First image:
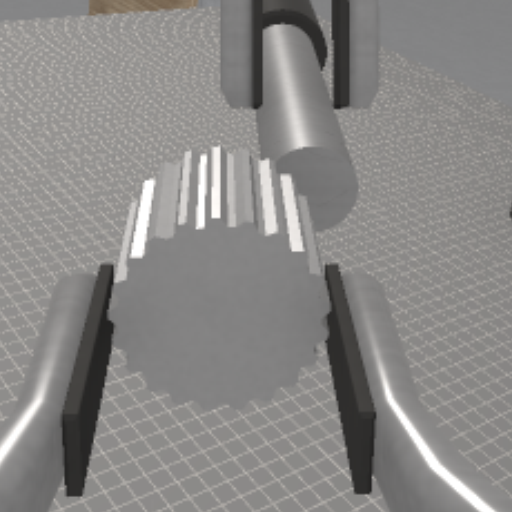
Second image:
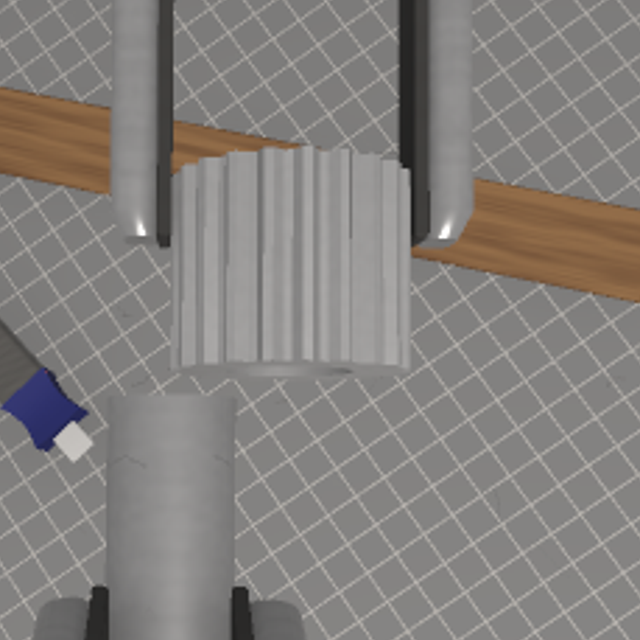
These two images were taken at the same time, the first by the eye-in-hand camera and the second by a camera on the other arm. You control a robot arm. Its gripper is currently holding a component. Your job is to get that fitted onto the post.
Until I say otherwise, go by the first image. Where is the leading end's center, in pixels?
(219, 233)
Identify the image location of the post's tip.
(310, 190)
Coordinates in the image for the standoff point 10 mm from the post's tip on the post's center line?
(322, 242)
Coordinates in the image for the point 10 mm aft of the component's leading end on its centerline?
(219, 291)
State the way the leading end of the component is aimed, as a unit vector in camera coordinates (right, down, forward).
[-0.02, -0.32, 0.95]
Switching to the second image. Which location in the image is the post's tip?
(171, 398)
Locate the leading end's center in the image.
(289, 371)
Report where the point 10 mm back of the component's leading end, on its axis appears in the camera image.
(289, 233)
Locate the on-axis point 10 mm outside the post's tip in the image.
(172, 253)
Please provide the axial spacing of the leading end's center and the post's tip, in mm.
2.2
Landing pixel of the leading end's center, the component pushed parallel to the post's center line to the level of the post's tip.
(289, 402)
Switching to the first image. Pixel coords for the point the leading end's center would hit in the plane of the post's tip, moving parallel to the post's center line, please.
(219, 222)
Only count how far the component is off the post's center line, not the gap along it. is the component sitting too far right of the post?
no
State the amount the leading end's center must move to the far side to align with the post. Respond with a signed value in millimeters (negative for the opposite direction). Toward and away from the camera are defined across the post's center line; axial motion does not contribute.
-2.3
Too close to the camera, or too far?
Too far.
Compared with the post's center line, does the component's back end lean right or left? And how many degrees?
0 deg
